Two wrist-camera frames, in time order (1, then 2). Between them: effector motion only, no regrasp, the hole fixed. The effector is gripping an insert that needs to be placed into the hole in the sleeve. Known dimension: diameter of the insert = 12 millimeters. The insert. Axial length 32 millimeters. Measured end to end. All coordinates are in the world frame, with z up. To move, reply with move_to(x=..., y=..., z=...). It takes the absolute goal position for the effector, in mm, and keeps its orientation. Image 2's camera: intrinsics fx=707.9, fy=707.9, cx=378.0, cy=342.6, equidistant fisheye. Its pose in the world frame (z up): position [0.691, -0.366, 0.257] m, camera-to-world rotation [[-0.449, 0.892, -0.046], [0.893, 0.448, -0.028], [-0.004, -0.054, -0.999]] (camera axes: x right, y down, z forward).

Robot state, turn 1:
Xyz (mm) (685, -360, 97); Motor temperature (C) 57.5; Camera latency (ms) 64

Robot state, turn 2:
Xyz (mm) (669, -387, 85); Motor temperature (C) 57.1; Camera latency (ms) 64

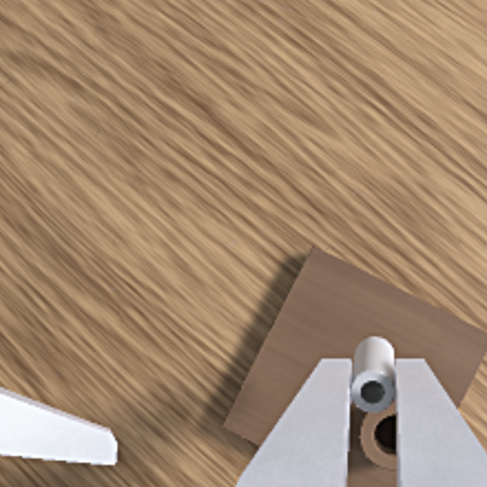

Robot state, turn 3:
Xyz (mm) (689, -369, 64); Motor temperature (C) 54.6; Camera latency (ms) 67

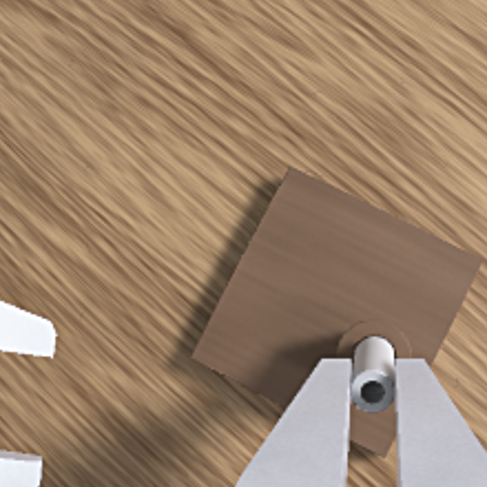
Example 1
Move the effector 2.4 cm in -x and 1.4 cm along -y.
move_to(x=665, y=-383, z=64)
